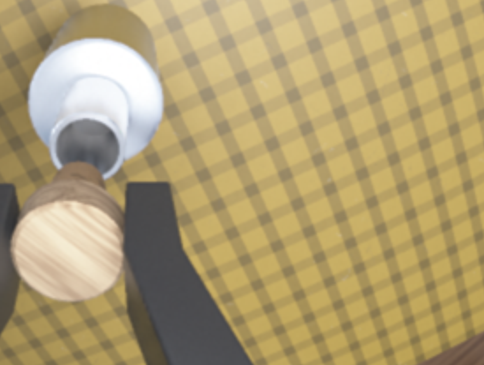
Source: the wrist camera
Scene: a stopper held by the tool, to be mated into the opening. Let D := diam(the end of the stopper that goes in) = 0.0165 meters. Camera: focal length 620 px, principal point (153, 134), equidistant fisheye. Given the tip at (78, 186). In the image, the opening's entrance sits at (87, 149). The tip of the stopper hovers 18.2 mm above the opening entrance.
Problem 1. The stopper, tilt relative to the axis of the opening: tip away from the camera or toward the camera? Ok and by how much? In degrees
Away, 1 degree
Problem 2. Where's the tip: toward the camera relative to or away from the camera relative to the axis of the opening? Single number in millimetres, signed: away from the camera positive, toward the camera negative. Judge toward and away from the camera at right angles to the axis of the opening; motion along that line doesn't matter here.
+2.3
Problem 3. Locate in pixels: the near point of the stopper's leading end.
(83, 162)
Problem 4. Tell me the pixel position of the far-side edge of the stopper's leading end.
(74, 209)
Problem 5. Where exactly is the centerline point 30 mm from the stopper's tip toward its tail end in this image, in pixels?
(69, 248)
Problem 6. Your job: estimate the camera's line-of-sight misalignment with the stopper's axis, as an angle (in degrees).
25 degrees
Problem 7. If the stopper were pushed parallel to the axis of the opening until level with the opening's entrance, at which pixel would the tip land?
(84, 156)
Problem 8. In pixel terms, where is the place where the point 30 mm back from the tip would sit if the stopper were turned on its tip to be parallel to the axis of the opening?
(67, 251)
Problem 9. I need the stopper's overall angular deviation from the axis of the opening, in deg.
2 degrees
